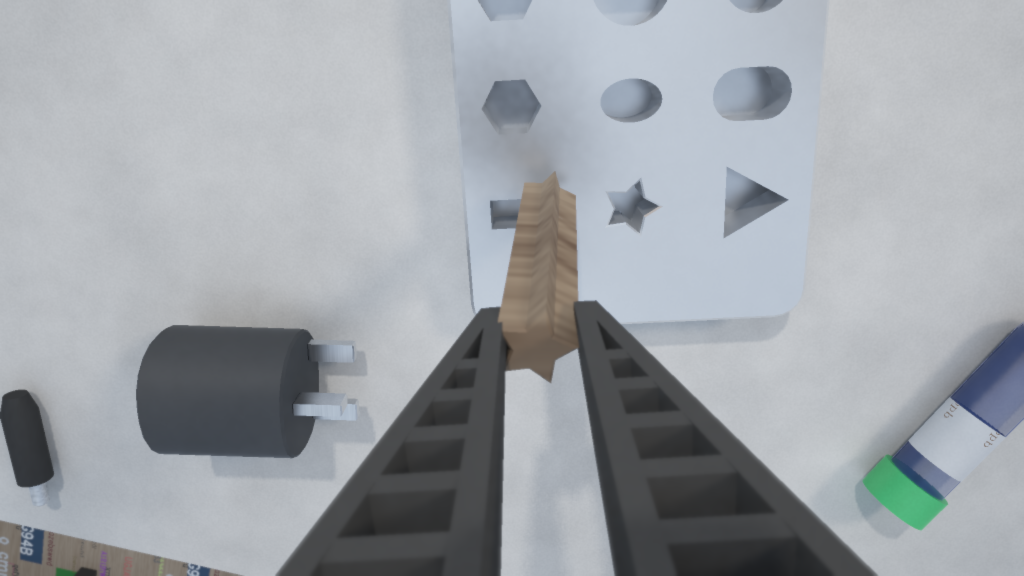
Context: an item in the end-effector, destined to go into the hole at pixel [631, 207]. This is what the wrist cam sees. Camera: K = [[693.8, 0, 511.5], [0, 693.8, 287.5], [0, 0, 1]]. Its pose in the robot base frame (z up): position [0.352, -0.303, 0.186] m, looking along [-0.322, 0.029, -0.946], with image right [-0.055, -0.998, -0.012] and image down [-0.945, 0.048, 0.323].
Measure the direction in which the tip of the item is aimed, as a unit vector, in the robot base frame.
[0.13, -0.07, -0.99]
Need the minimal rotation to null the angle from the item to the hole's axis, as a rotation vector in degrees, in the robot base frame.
[4, 7, 0]
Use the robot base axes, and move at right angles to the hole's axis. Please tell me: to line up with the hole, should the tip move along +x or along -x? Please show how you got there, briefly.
Move right ≈ 25.5 mm, along [-0.05, -1.00, 0.00]
Move toward the bottom of the picture ≈ 5.7 mm, along [-1.00, 0.05, 0.00]
x: 25.5 × -0.05 + 5.7 × -1.0 = -7.0 mm
Answer: -x
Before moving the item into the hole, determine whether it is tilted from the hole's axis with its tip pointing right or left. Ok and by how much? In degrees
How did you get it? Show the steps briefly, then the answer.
Tip at [548, 196]
50 mm back along its center line: [541, 270]
If it were straight, that would be at [556, 242]
The difference has a component of 14.5 px left
At about 4.61 px/mm, that's 14.5 / 4.61 = 3.1 mm
Its rear end leans asin(3.1 / 50) = 4° that way, so its tip points right
Answer: 4° right
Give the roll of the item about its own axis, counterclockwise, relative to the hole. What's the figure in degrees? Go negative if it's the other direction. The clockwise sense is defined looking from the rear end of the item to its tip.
1
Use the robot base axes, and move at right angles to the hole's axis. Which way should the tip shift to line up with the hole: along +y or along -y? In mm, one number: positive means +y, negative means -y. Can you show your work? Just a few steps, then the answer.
Move right ≈ 25.5 mm, along [-0.05, -1.00, 0.00]
Move toward the bottom of the picture ≈ 5.7 mm, along [-1.00, 0.05, 0.00]
y: 25.5 × -1.0 + 5.7 × 0.05 = -25.2 mm
Answer: -25.2
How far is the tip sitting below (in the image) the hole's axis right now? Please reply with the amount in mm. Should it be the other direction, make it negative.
-5.7
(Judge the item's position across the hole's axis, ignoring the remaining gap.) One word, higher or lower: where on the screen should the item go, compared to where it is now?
lower
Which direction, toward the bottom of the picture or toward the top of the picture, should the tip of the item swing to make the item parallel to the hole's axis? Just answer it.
Down
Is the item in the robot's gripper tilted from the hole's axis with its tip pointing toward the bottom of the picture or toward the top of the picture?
Up
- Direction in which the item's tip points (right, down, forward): [0.07, -0.44, 0.89]
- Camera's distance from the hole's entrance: 21.3 cm
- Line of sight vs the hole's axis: 15°
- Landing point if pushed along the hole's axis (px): [546, 188]
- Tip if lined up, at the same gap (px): [636, 216]
